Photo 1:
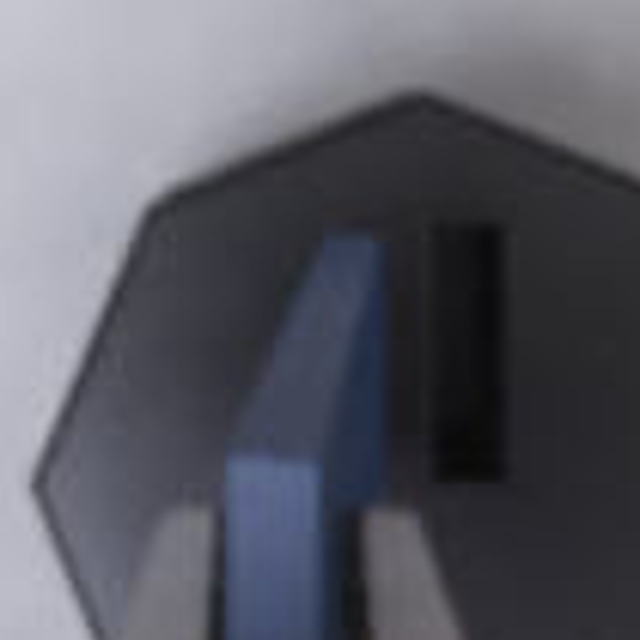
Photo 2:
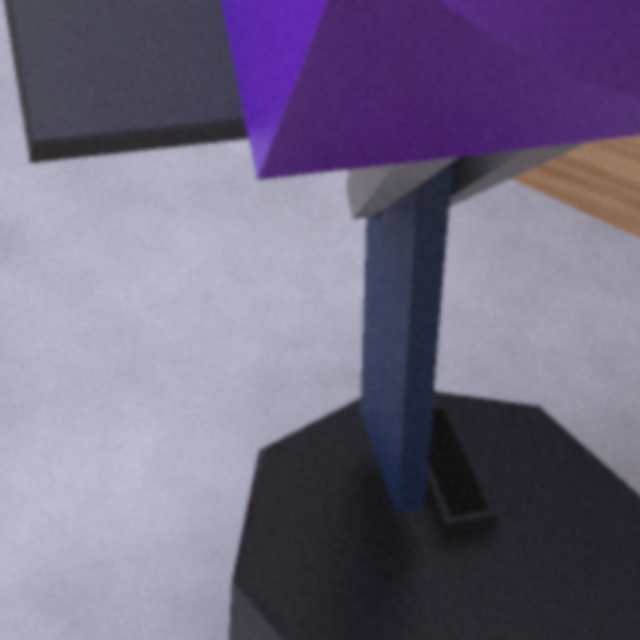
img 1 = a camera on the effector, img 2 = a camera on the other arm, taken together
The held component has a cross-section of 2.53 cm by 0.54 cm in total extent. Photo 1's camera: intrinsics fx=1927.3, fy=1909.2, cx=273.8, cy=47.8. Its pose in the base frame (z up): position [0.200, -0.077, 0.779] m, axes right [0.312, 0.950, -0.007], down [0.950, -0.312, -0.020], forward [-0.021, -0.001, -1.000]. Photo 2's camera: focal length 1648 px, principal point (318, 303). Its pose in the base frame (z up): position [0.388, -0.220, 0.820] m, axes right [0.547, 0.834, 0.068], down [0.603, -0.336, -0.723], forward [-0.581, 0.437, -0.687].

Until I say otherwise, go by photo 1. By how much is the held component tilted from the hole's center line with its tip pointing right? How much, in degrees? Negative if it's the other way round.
5.1

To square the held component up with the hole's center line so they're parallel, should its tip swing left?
Yes

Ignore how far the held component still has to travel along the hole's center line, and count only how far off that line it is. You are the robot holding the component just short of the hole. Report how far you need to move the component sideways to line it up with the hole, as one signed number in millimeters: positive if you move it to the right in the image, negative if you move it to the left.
+11.8 mm

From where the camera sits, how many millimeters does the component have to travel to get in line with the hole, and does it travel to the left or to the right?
11.8 mm, to the right

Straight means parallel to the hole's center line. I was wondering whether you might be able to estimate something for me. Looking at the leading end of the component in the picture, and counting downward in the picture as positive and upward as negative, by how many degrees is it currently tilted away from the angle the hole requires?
-3.8°

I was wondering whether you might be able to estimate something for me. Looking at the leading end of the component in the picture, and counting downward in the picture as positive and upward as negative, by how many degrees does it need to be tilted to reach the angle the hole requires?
+3.8°

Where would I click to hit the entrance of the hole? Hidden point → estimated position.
(468, 353)

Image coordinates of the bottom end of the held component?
(356, 355)

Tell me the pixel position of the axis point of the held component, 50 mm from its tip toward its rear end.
(321, 488)

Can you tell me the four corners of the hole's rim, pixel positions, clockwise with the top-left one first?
(433, 223), (503, 223), (504, 483), (433, 483)

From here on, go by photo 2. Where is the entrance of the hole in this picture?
(447, 459)

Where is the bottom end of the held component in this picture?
(391, 458)

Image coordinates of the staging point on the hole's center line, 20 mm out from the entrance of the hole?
(460, 389)

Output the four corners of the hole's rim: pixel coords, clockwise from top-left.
(409, 411), (443, 406), (488, 509), (451, 515)

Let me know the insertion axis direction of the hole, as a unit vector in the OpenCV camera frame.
[-0.07, 0.72, 0.69]

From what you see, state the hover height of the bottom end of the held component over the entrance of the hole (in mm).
2.7 mm

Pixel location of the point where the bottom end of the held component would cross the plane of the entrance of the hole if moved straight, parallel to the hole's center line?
(390, 468)

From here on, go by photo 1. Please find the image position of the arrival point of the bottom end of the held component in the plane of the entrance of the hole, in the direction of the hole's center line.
(355, 351)
